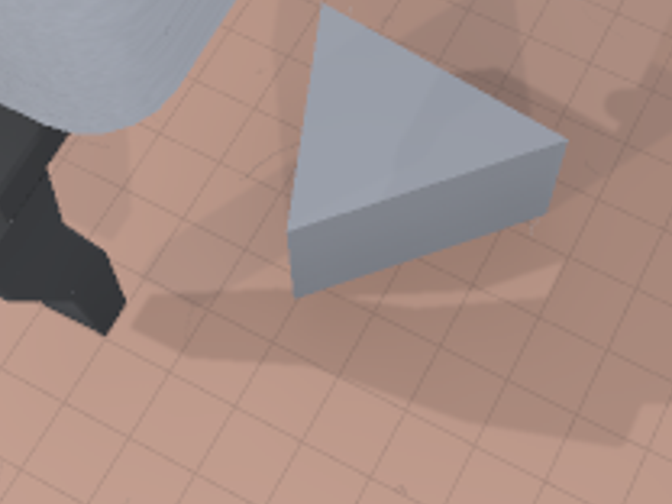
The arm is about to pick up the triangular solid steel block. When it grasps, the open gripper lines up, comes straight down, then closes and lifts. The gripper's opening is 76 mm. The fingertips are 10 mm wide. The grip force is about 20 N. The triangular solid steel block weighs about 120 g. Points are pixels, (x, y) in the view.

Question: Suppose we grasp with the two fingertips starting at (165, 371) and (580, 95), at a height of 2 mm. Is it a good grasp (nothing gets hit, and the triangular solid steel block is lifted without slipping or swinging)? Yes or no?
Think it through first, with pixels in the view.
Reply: Way in: clear.
The fingers overlap it by 22 mm from their tips.
Width at the pads: 35 mm
Once gripped, the pads press on it about 10° from head-on.
Weight: about 120 g
Center of mass: (390, 161), 7 mm horizontally from the middle of where it's gripped
The pads can hold that.
Answer: Yes
